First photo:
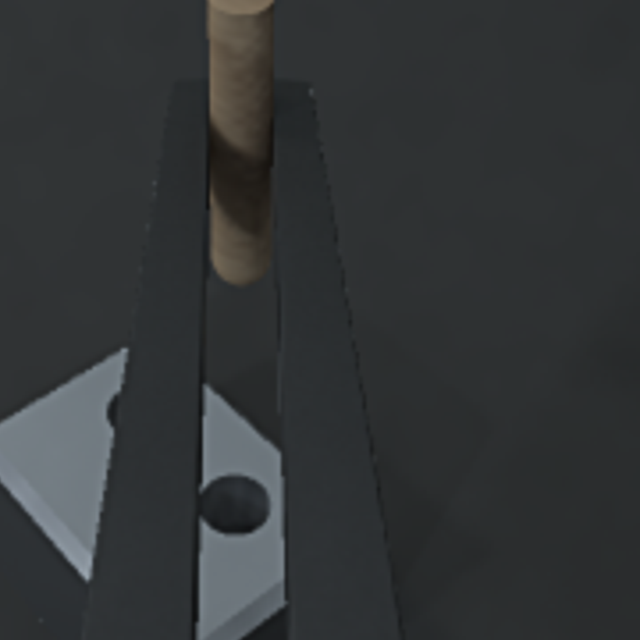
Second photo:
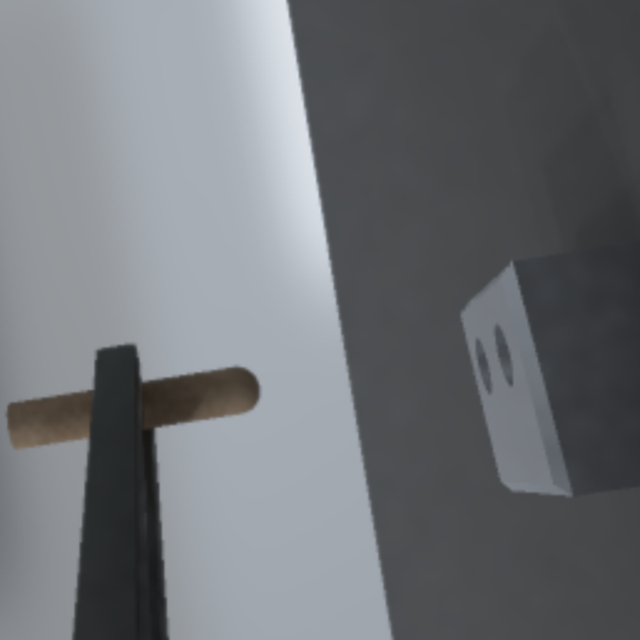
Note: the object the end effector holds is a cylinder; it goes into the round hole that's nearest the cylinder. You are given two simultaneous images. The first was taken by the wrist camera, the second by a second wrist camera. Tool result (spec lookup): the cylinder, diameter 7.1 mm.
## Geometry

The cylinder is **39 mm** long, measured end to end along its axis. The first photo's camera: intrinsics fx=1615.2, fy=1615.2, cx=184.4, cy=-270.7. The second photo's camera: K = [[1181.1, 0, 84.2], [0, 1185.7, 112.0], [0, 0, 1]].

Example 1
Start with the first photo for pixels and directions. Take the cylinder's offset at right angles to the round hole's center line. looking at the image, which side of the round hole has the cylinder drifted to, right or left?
right

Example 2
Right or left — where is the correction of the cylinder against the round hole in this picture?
Left
